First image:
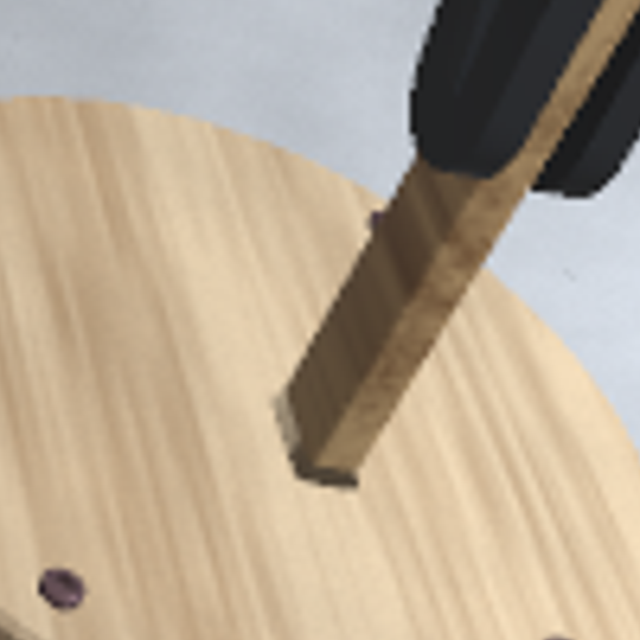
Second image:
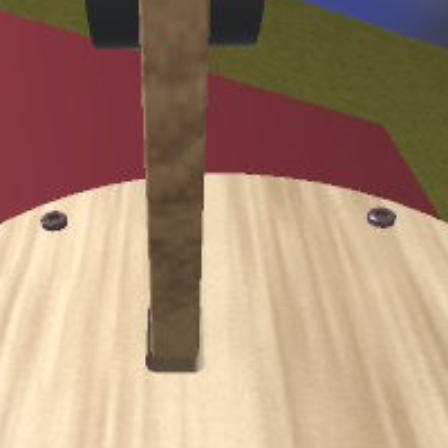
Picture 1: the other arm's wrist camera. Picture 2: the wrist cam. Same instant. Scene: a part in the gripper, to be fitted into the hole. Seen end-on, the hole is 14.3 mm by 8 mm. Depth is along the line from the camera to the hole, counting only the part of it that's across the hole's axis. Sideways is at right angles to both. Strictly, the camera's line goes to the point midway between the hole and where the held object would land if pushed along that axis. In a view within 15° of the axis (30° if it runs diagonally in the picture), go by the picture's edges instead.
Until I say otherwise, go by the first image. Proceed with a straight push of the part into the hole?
Yes. It's lined up and straight, so push it straight in.
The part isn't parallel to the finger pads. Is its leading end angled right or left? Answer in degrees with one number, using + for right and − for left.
0.0
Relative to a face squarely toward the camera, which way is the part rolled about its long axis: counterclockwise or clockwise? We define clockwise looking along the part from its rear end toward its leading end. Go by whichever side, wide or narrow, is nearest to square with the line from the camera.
Counterclockwise
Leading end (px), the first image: [321, 428]
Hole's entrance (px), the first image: [314, 441]
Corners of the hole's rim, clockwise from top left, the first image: [267, 391], [330, 402], [362, 492], [296, 481]
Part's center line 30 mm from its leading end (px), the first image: [442, 221]
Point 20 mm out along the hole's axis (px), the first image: [391, 307]
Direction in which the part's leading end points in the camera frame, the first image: [-0.33, 0.72, 0.61]
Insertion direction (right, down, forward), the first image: [-0.33, 0.72, 0.61]
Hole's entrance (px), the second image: [175, 335]
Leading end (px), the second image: [175, 325]
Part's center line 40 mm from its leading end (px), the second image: [174, 32]
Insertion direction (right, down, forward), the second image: [0.04, 0.74, 0.67]
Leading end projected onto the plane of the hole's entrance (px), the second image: [175, 335]
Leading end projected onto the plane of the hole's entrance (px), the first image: [314, 441]
